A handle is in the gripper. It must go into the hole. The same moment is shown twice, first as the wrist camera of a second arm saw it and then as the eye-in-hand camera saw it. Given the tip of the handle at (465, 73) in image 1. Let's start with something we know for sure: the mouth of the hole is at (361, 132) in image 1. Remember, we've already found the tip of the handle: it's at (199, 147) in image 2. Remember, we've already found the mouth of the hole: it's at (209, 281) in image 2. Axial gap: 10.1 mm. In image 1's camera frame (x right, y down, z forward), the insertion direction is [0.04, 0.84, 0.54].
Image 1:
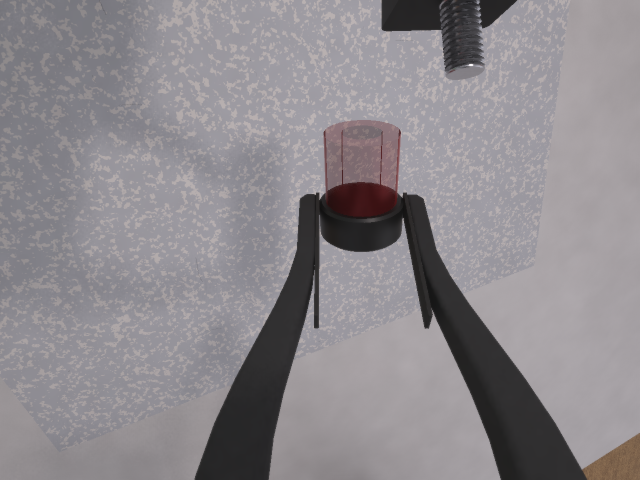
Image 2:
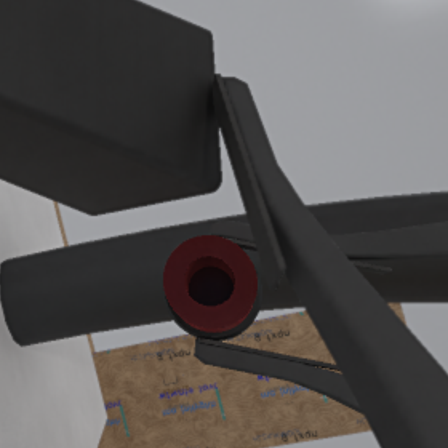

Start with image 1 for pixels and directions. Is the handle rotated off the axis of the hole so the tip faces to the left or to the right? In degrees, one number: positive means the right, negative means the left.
9
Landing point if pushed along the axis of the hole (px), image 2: (201, 162)

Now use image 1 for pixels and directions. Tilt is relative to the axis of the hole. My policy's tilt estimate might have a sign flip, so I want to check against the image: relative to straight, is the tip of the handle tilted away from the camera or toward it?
The tip is tilted toward the camera.

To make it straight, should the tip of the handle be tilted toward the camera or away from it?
The tip should be tilted 31° away from the camera.
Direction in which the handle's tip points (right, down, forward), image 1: [0.09, 1.00, 0.01]

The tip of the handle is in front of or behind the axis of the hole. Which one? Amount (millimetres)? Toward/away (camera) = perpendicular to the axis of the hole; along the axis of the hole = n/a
7.7 mm behind

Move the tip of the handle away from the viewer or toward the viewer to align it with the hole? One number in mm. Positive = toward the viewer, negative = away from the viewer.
7.7

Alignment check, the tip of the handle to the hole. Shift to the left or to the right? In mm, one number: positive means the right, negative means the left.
-19.9

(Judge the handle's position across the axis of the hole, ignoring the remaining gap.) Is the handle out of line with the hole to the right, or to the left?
right
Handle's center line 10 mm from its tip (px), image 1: (460, 23)
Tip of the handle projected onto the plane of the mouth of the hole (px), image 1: (458, 122)
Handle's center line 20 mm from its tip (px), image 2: (124, 116)
